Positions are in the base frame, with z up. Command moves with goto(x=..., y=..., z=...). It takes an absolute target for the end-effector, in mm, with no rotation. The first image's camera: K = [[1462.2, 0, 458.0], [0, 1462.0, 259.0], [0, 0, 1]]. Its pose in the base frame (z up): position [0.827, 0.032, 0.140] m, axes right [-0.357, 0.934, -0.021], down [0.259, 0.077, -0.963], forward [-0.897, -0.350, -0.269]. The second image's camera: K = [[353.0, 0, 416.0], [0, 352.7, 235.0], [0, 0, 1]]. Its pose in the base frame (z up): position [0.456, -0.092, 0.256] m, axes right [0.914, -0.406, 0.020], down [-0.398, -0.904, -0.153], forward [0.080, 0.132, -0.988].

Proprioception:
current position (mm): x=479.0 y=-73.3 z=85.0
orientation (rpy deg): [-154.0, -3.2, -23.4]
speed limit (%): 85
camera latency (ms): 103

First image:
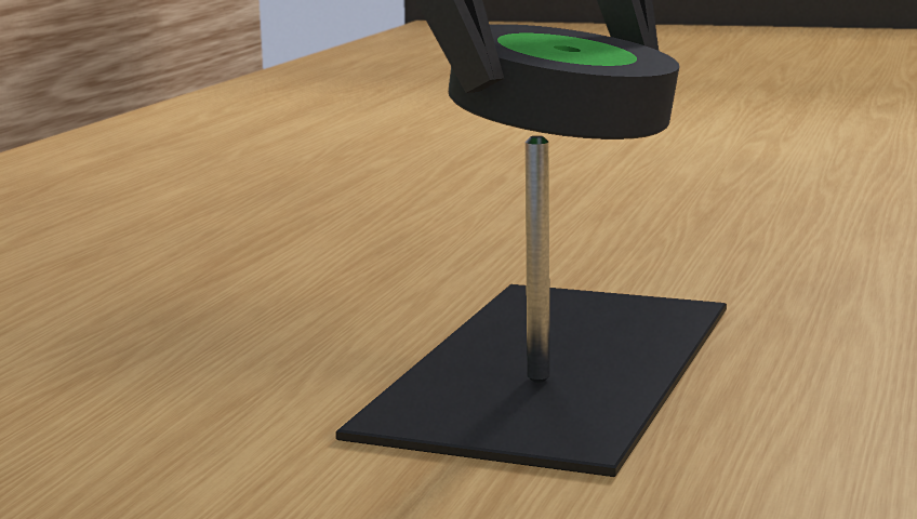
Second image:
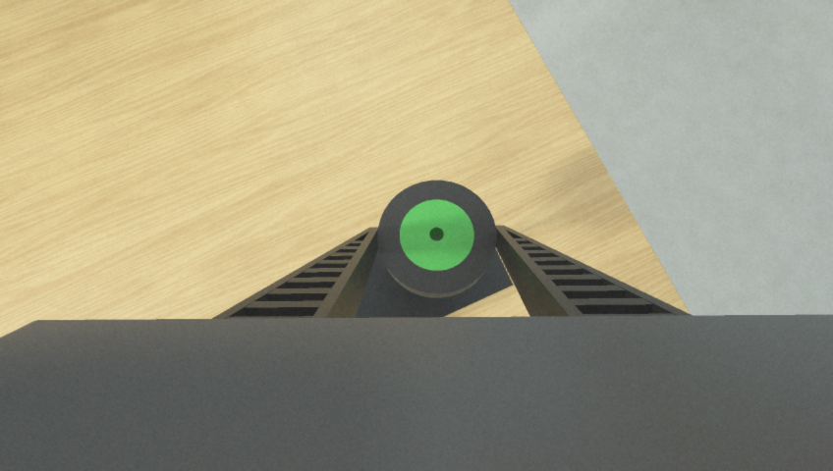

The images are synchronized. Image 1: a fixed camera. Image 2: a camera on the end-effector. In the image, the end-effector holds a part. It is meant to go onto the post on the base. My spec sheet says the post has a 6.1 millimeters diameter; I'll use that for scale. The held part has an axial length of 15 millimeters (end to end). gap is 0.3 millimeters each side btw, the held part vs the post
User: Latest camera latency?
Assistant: 103 ms
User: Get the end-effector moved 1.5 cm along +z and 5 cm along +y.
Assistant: goto(x=479.0, y=-23.3, z=100.0)
